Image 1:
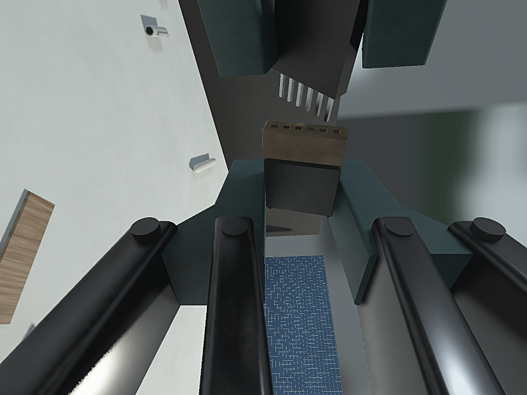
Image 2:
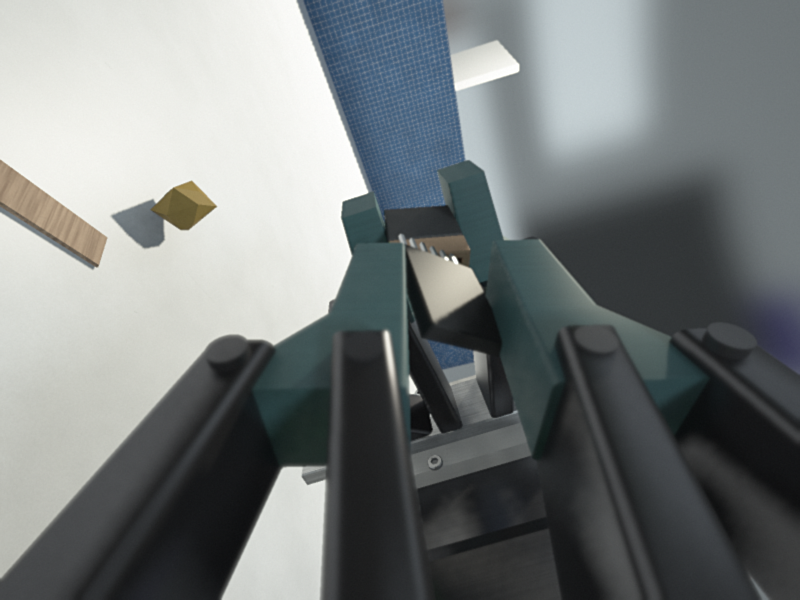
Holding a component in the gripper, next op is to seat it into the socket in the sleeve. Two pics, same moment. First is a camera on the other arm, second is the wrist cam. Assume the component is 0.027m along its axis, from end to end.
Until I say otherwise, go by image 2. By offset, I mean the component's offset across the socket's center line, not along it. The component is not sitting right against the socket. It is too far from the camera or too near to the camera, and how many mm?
Too near to the camera, by 6 mm.

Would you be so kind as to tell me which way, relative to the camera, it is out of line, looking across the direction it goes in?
Toward the camera

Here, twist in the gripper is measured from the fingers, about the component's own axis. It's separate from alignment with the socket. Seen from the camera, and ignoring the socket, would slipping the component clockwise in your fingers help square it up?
No

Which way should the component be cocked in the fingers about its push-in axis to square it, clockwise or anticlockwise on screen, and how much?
anticlockwise, 32°

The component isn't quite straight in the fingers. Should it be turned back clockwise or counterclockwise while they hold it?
It should be turned back counterclockwise, 32 degrees.

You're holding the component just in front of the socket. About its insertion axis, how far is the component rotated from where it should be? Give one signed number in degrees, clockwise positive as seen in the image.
+32°

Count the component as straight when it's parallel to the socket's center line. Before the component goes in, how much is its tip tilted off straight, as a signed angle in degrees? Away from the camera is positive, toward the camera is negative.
-6°

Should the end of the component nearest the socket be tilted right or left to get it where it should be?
right

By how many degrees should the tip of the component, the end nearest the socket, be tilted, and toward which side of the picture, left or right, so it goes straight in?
4° to the right

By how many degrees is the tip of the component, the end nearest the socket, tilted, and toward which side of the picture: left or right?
4° to the left
